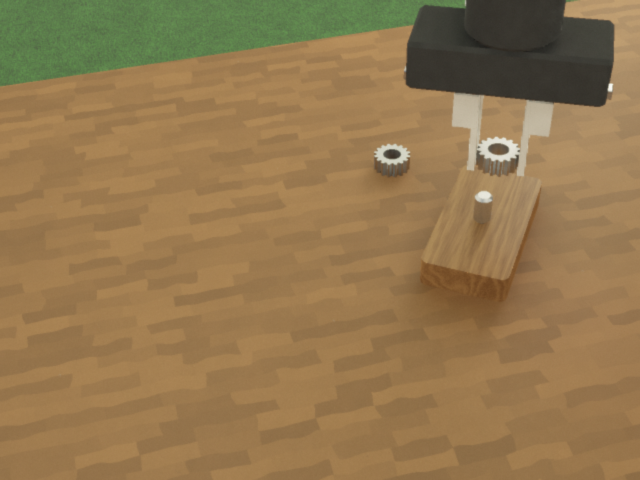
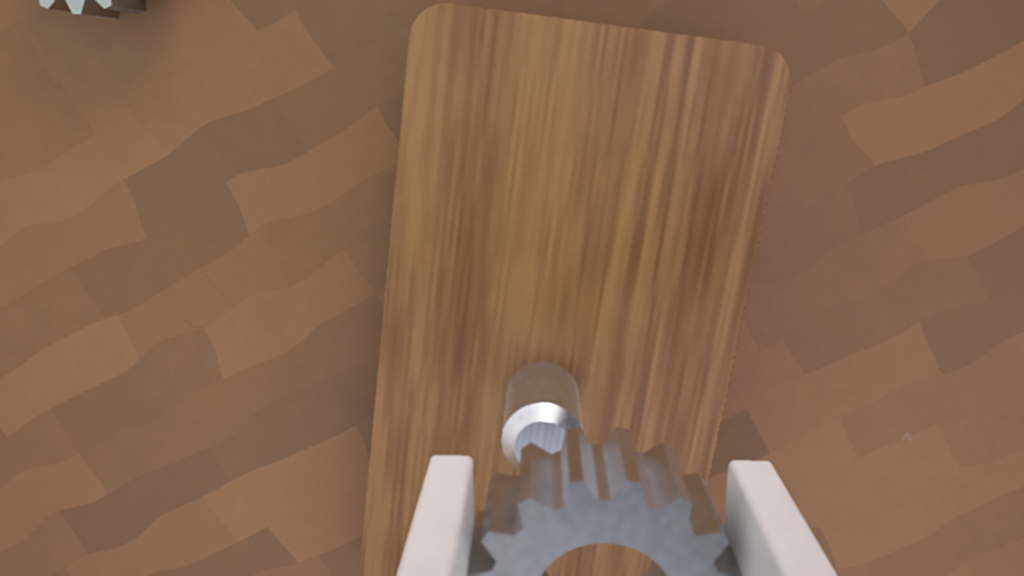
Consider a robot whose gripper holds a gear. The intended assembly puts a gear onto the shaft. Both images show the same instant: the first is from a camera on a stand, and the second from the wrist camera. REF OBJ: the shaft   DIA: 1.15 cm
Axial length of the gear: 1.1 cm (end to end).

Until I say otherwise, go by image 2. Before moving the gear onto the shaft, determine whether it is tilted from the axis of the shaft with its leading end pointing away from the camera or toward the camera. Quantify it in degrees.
0°
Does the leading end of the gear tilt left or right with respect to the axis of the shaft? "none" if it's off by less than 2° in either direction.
none
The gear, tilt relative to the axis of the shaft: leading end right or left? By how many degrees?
0°
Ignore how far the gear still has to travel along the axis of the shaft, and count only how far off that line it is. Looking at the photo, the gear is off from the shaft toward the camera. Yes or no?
Yes
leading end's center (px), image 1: (496, 164)
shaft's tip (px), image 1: (484, 194)
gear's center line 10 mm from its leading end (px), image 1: (498, 151)
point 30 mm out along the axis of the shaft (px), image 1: (488, 156)
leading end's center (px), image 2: (595, 539)
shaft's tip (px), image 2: (542, 447)
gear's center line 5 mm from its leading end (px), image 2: (599, 566)
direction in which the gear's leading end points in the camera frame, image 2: [0.04, -0.25, 0.97]
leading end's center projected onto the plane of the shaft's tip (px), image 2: (584, 441)
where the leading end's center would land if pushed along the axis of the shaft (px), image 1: (493, 195)
